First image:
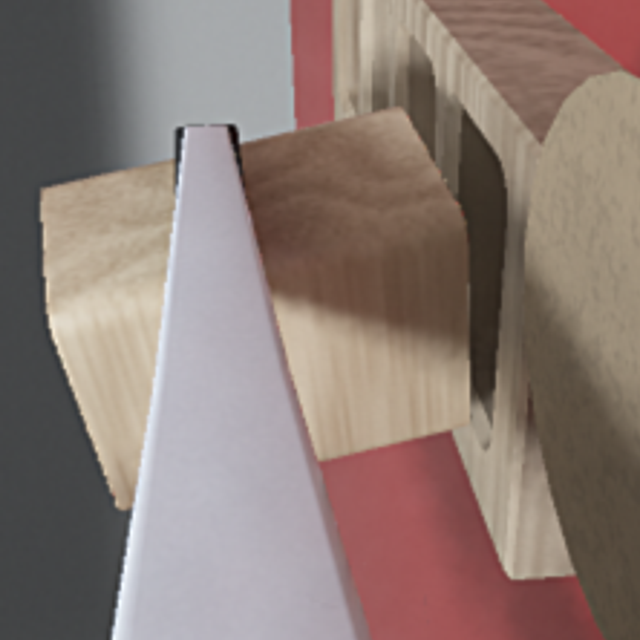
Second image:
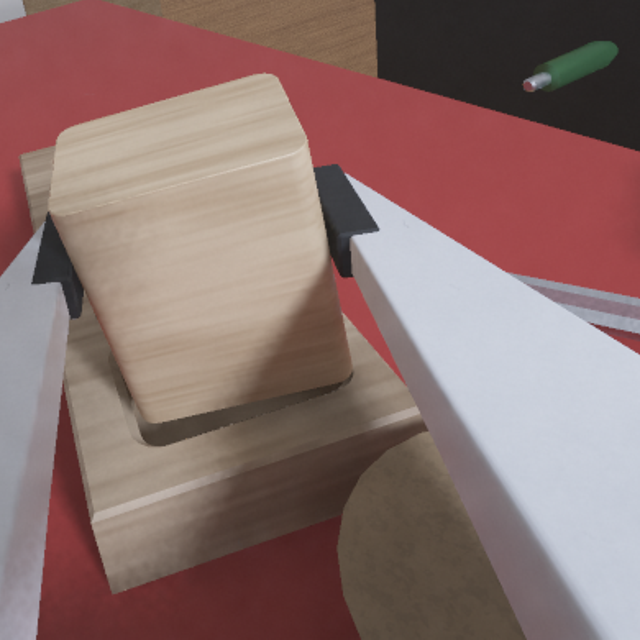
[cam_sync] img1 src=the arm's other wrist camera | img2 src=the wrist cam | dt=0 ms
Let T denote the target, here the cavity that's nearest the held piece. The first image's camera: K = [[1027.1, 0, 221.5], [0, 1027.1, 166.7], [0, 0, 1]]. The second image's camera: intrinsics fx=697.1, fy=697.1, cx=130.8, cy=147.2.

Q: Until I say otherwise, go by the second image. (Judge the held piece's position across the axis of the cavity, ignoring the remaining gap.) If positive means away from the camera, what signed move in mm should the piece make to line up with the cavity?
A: +2.2 mm

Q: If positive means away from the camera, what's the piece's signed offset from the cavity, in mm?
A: -2.2 mm

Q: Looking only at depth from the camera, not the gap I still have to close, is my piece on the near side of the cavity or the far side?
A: It's on the near side.

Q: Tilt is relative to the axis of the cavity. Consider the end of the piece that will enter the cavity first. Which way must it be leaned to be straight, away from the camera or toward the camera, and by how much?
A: Toward the camera, 7°

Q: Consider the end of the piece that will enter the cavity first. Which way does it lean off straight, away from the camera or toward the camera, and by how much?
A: Away from the camera, 7°

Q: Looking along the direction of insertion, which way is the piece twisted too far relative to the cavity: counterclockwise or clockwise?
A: clockwise

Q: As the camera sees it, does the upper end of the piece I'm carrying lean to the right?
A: No

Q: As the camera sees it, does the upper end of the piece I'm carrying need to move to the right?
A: Yes

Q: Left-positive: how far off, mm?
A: -2.8 mm
